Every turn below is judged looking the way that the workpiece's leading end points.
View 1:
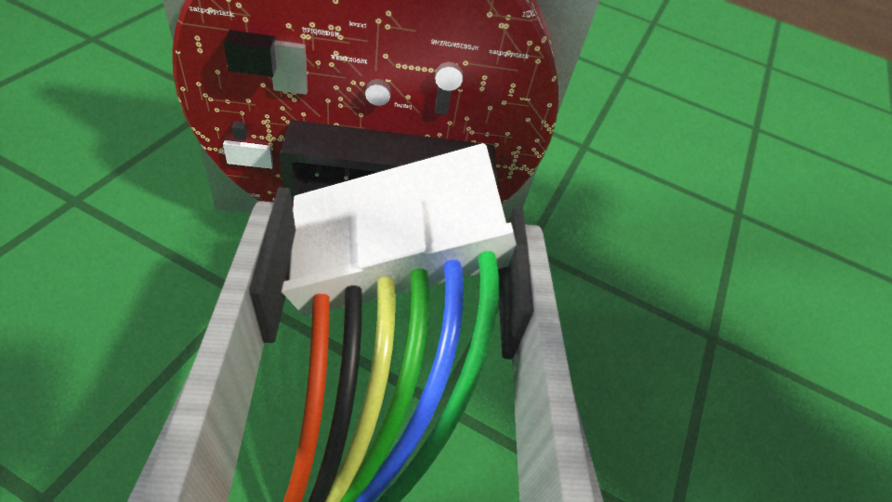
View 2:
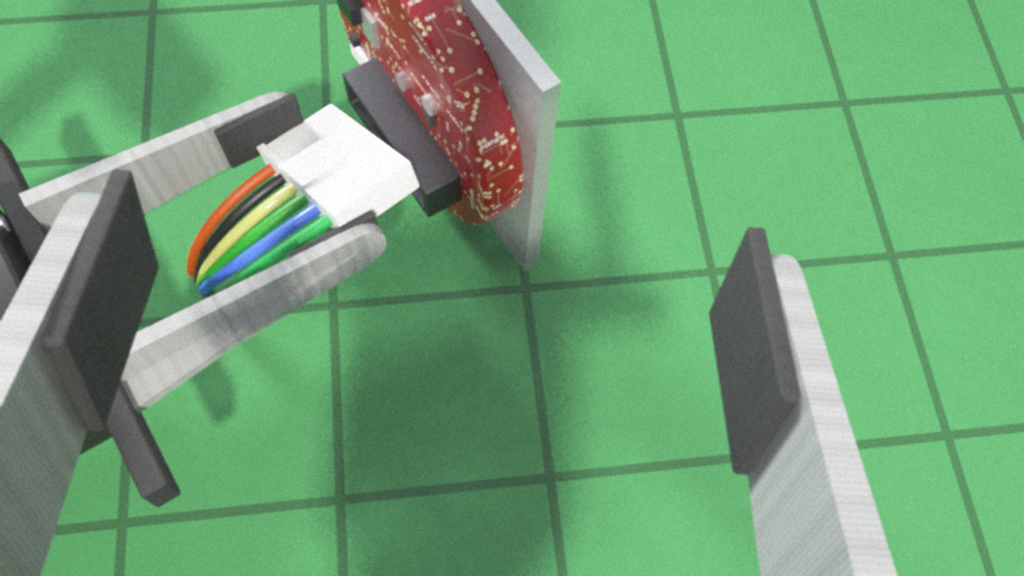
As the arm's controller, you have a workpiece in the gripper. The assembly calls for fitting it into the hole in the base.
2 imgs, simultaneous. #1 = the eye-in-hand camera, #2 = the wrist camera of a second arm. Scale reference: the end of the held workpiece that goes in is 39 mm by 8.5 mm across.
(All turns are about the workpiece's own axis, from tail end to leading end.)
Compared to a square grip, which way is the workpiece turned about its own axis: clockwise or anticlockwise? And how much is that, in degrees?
anticlockwise, 21.1°
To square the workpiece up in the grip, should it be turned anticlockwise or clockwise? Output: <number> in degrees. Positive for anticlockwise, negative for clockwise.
-21.1
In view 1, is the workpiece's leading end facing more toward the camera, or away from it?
away
